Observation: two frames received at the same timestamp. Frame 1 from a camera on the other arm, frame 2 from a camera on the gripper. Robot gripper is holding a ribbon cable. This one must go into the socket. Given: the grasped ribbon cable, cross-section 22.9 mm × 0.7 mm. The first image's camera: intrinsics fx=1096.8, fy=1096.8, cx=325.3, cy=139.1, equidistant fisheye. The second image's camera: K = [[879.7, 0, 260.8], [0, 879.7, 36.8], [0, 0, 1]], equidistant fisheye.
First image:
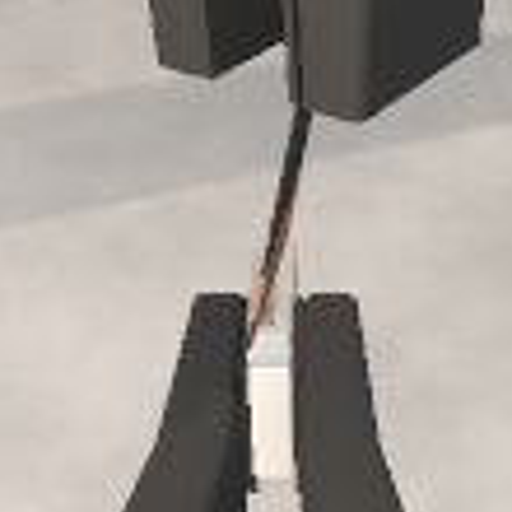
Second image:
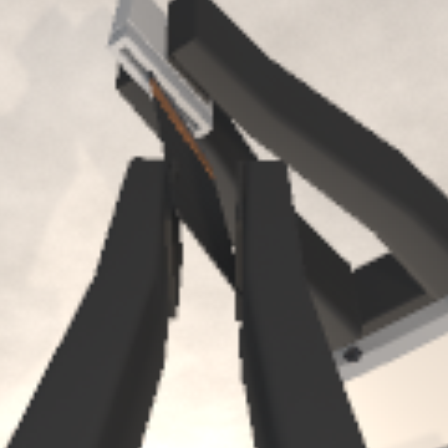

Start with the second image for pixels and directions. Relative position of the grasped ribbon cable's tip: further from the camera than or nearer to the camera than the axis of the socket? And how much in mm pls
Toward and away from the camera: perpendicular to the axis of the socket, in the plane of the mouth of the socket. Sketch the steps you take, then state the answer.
The second image: tip at (179, 115), socket at (160, 90)
The first image: tip at (266, 292), socket at (272, 265)
Let g be the gap along the axis, d the offset away from the second image's camera, and s the offset to the right in the second image
s ≈ 4.1 mm
In the second image it looks 4.5 mm out along the axis: 0.55 g + 0.83 d - 0.02 s = 4.5
In the first image it looks -3.2 mm out along the axis: 0.82 g - 0.39 d - 0.41 s = -3.2
Solving: g = 0.6 mm, d = 5.1 mm
Final answer: 5.1 mm further
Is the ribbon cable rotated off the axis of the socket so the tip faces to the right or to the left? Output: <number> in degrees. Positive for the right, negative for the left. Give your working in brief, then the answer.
Tip at (179, 115)
30 mm back along its center line: (198, 196)
If it were straight, that would be at (171, 214)
The difference has a component of 24.1 px to the right
At about 5.86 px/mm, that's 24.1 / 5.86 = 4.1 mm
Its tail end leans asin(4.1 / 30) = 8° that way, so its tip points to the left
Final answer: -8
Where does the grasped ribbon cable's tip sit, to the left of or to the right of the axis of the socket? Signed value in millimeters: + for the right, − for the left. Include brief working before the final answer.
Tip at (179, 115), socket at (160, 90)
Gap along the axis ≈ 0.6 mm
Pushed straight in, it lands at (179, 113)
Its miss has a component of 20.7 px to the right
Scale that way ≈ 5.04 px/mm
Offset = 20.7 / 5.04 = 4.1 mm
Final answer: 4.1
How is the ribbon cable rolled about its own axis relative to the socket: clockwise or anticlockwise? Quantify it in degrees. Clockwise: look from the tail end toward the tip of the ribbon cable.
8° clockwise
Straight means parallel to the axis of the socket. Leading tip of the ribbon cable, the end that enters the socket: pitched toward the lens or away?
Away
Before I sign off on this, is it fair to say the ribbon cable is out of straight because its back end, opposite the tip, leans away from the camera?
No
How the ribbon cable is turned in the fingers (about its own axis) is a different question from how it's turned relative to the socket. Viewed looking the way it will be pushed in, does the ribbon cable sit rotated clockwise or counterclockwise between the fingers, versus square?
counterclockwise
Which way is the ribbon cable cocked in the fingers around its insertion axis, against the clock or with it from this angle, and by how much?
Against the clock, 29°
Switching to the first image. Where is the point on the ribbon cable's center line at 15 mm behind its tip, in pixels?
(289, 185)
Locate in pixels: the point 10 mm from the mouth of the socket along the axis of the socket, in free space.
(270, 196)
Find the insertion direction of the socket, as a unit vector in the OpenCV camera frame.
[0.00, 0.88, 0.47]
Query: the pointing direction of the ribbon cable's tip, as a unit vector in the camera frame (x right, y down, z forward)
[-0.19, 0.87, 0.46]
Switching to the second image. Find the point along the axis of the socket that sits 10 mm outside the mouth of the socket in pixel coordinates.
(157, 119)
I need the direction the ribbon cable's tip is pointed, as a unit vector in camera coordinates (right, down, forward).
[-0.19, -0.38, 0.90]
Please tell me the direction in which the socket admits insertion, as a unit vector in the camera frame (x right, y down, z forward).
[-0.04, -0.50, 0.87]
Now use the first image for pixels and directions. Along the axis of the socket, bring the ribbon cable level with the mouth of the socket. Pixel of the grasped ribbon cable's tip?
(267, 296)
